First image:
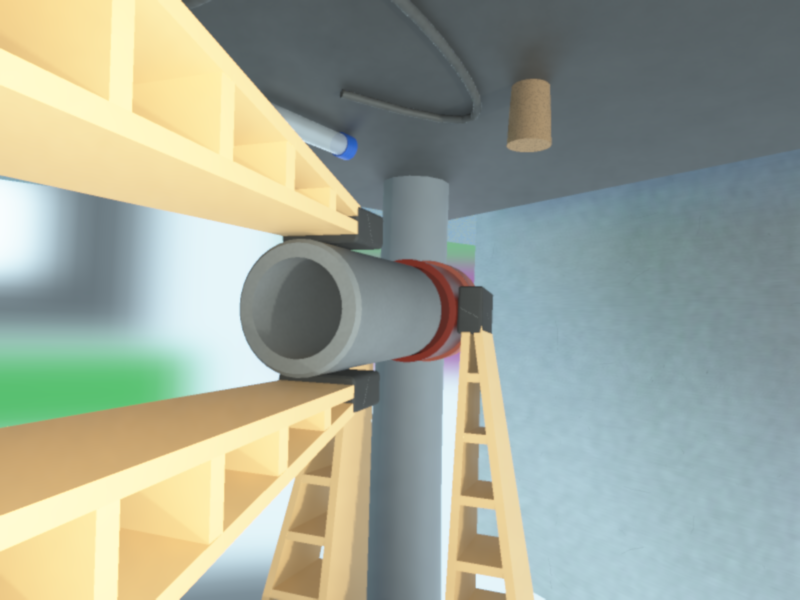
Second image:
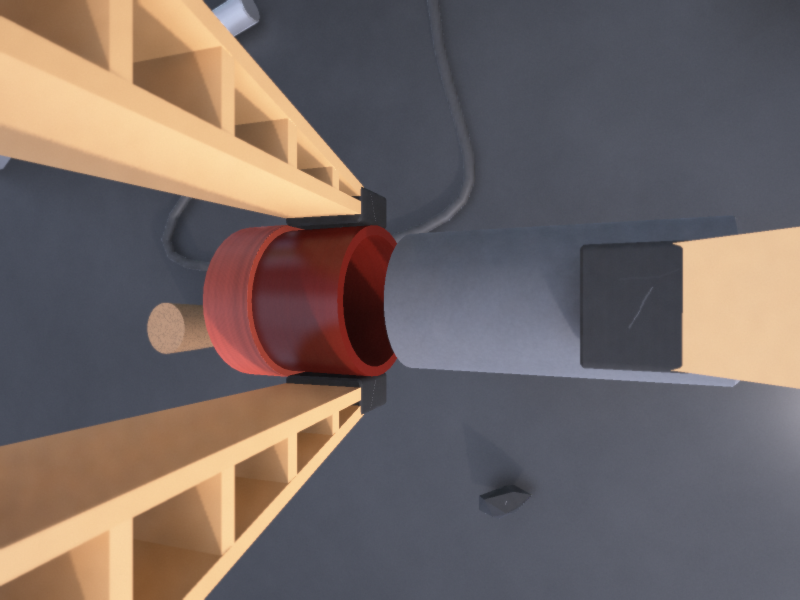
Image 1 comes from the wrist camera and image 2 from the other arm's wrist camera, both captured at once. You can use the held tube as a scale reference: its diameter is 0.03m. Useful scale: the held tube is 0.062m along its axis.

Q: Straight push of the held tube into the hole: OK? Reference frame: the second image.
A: Yes. It's lined up and straight, so guide it straight in.

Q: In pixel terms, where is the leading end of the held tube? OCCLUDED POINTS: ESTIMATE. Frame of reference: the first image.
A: (395, 310)

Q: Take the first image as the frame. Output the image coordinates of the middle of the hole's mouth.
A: (405, 310)

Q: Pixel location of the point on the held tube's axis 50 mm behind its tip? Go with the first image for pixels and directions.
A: (322, 308)

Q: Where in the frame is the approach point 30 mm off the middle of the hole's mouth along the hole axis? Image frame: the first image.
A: (371, 310)

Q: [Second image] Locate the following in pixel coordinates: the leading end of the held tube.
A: (414, 300)

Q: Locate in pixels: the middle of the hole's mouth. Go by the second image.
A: (377, 300)

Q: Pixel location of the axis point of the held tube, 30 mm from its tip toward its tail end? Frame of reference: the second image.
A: (550, 300)

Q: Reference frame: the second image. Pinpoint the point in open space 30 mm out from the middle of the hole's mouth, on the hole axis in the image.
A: (504, 300)

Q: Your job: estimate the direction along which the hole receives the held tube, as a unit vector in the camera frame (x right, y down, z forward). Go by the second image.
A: [-0.90, 0.00, 0.44]

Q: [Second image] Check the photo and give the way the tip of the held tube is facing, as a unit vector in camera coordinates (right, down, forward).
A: [-0.90, 0.00, 0.44]

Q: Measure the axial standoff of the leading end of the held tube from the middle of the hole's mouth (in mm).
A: 9.4 mm

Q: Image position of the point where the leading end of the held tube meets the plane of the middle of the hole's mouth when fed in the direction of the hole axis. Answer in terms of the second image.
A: (378, 300)

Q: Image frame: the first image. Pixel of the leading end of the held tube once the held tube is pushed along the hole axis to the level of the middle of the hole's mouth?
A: (405, 310)

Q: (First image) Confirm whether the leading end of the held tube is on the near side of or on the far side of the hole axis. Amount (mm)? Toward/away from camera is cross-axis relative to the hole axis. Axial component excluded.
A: 0.0 mm
